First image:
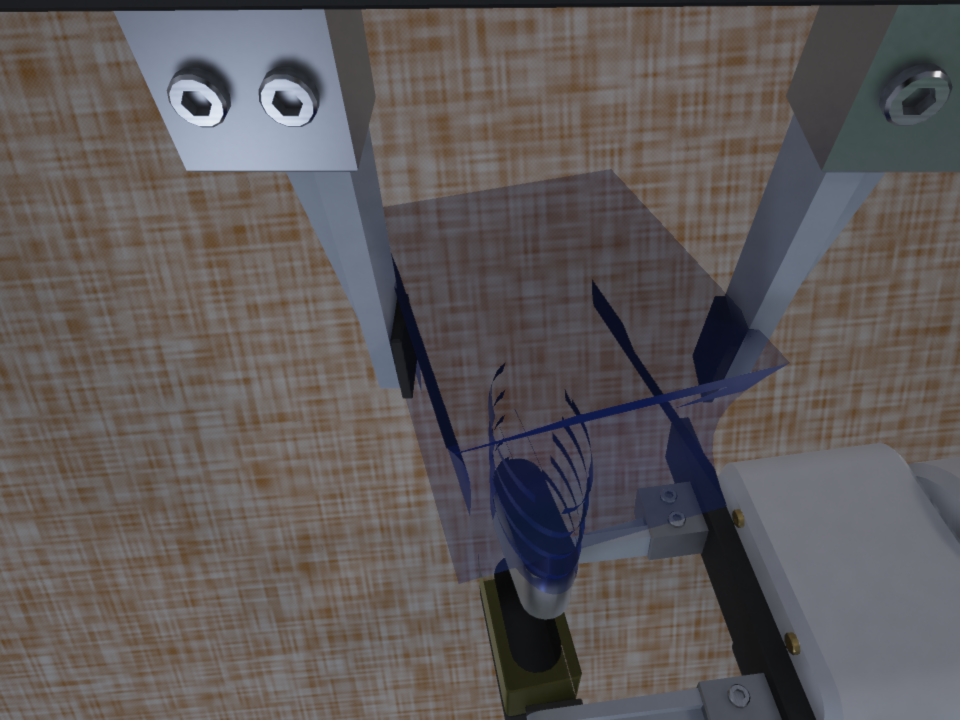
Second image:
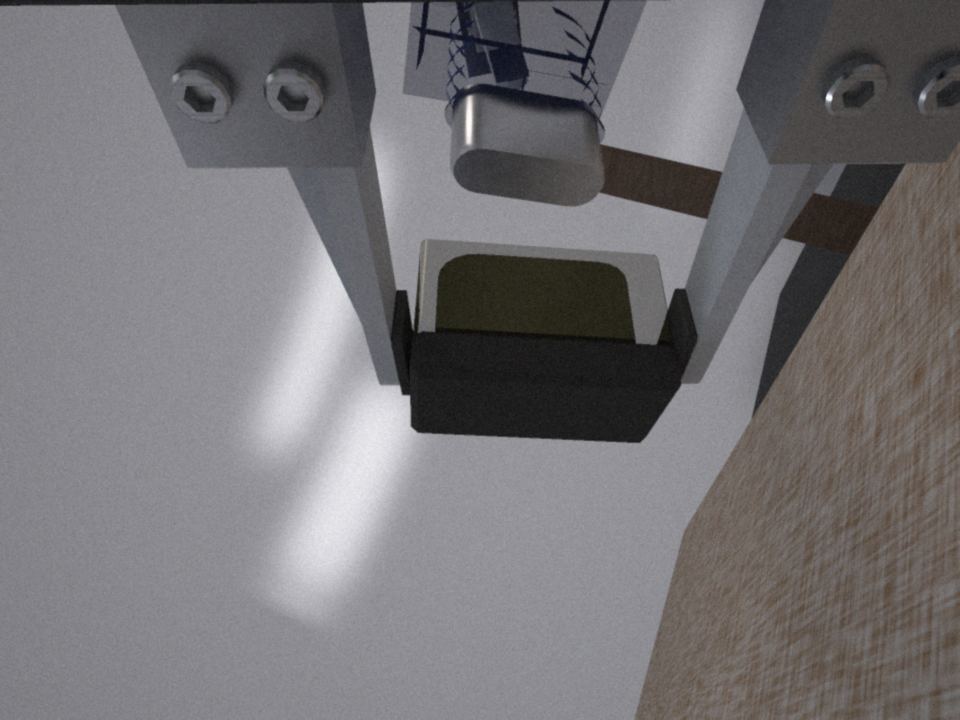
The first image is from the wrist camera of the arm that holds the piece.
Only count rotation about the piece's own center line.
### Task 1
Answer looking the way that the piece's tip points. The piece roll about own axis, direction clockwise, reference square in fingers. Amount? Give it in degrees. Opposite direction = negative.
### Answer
-18.6
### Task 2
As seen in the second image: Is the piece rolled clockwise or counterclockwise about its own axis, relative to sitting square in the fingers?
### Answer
Clockwise
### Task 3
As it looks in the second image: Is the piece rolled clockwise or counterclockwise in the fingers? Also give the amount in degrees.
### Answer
Clockwise, 18.6°
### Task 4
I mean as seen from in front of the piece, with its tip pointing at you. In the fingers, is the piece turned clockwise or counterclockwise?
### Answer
Clockwise
